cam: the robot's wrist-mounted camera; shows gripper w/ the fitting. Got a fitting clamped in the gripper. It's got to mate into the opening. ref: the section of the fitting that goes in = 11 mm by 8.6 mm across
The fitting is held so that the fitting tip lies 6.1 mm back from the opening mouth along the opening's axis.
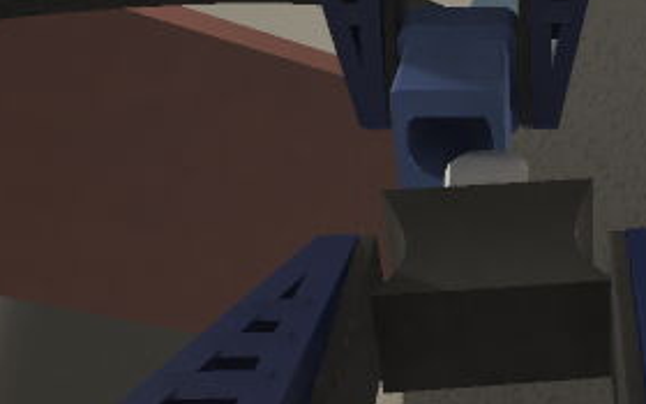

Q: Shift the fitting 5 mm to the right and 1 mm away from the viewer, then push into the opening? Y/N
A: No. That move goes the wrong way. Swing the fitting's rear end 4° to the left, pivoting on its leading end. Move the fitting 5 mm to the left and 1 mm away from the viewer. Then push it straight in.
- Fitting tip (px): (486, 160)
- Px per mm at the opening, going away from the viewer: 6.6
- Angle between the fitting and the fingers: 4°
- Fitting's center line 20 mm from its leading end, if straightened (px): (477, 241)
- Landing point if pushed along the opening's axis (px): (488, 139)
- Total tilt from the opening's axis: 4°
